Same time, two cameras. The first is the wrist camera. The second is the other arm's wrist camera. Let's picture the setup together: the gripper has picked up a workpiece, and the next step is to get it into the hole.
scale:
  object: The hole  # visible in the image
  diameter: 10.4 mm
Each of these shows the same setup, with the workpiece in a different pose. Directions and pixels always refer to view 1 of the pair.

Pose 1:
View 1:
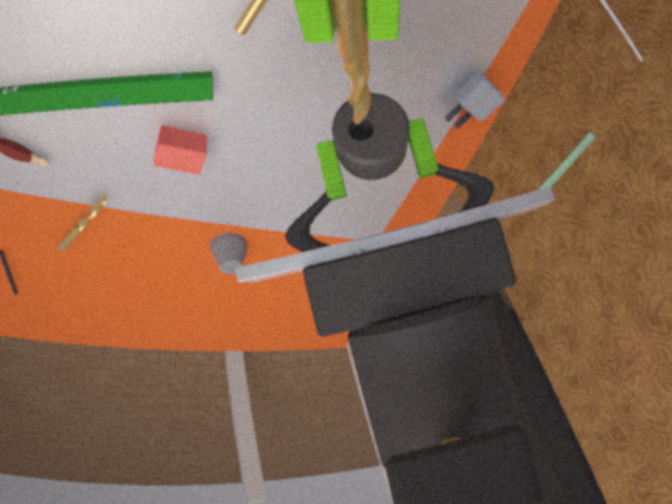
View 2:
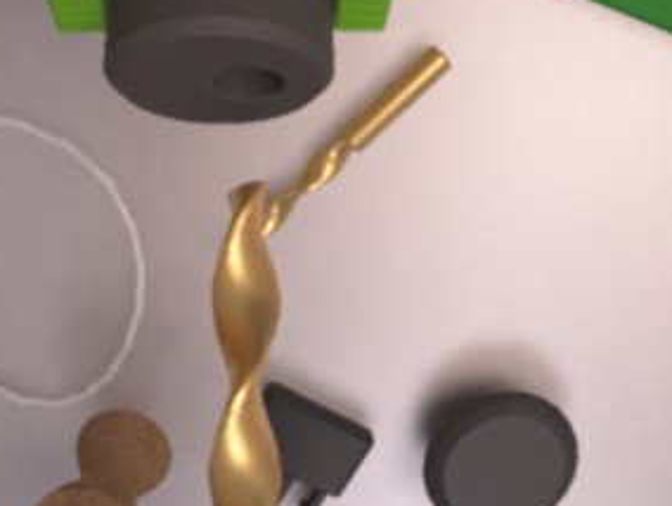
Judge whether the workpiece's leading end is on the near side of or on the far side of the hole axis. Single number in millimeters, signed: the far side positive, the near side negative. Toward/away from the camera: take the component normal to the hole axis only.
0.0
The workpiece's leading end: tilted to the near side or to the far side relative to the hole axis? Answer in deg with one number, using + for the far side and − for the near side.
0

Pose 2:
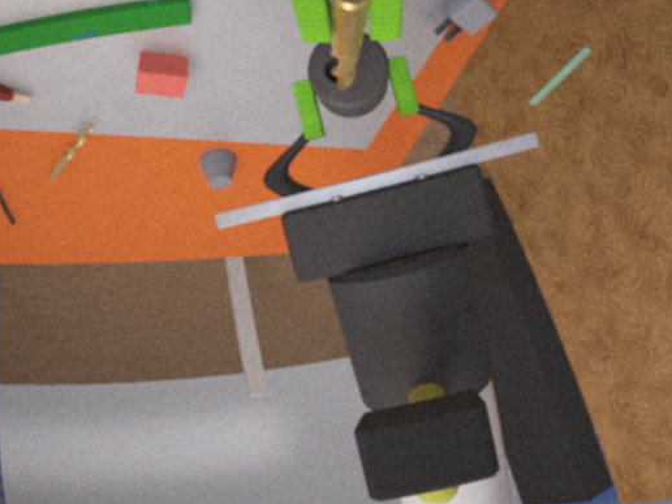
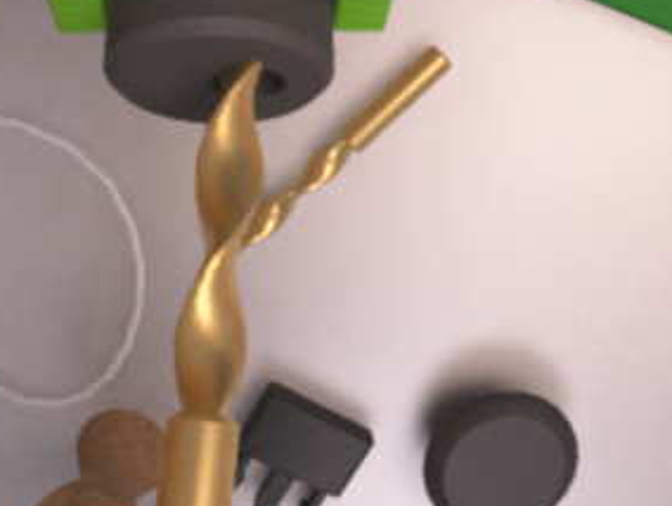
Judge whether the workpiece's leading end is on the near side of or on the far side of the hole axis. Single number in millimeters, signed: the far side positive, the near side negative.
-4.6

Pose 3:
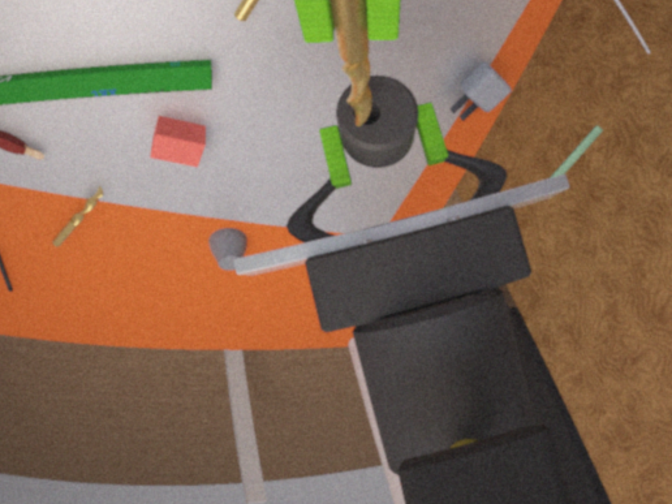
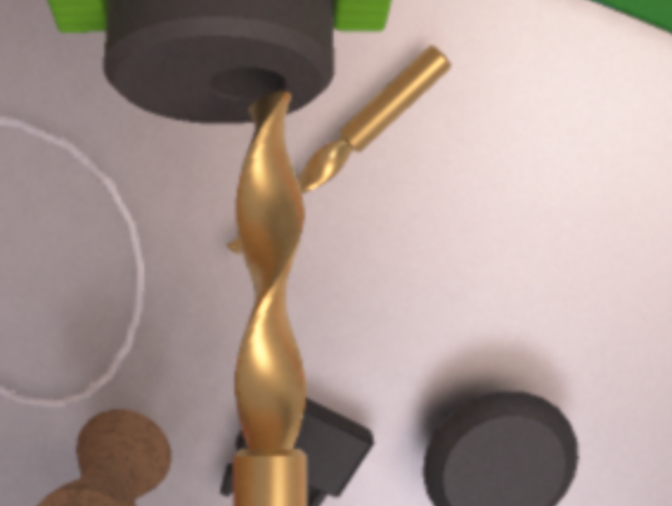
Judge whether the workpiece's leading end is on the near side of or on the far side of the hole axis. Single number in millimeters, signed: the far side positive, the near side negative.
-3.1
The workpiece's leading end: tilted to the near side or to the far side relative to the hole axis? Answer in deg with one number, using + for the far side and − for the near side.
-1

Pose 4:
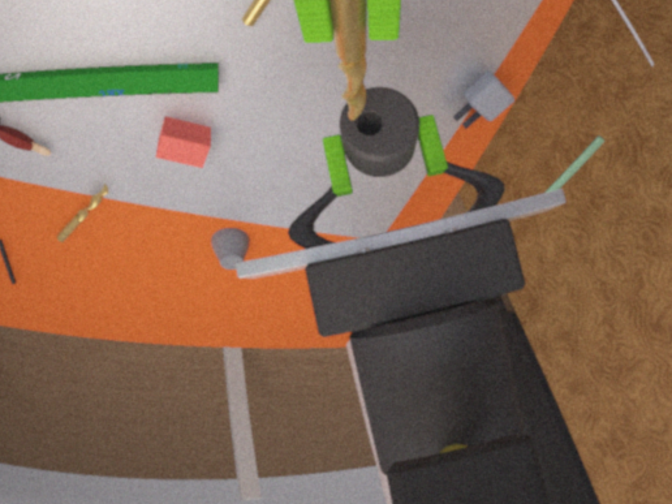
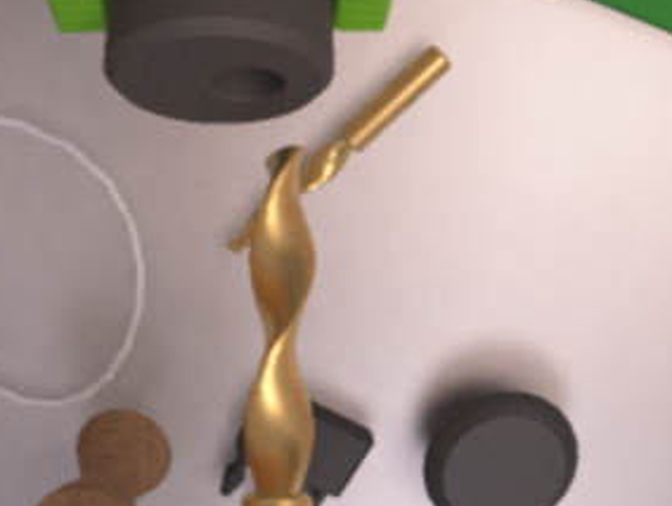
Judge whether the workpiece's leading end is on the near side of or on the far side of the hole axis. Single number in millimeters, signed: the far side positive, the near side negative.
2.1
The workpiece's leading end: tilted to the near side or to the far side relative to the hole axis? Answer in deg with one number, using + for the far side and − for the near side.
2

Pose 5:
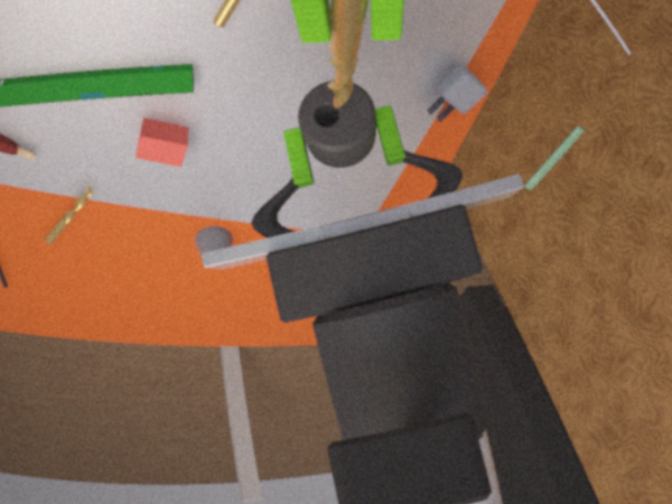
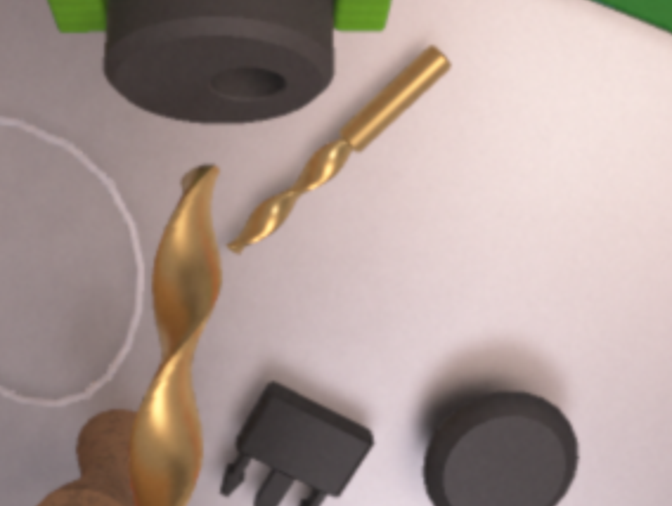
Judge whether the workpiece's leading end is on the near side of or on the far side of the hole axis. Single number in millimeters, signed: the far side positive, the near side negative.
0.0
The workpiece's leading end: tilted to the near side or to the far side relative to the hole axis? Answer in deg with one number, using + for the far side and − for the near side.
8

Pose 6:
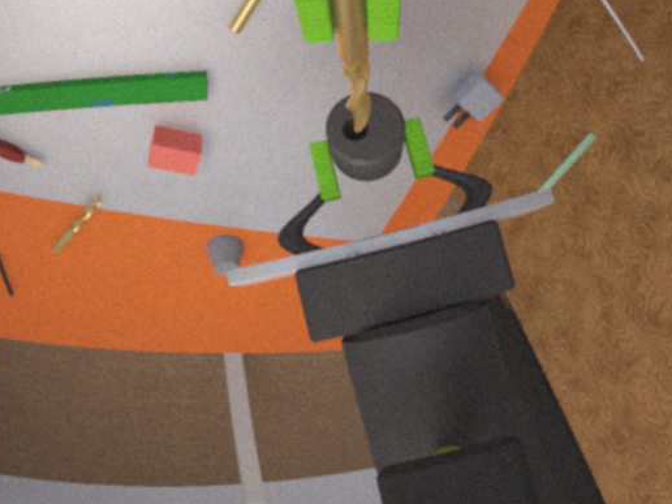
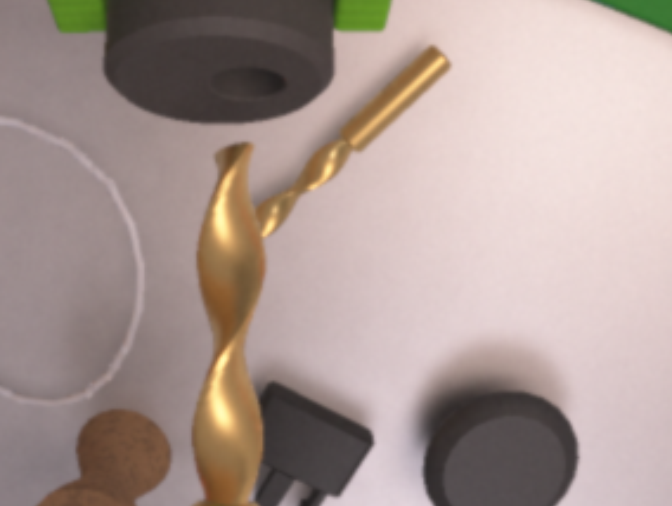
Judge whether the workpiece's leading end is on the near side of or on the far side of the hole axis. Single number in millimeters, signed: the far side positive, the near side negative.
-1.9
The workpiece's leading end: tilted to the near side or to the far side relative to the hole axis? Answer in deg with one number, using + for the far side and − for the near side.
-3
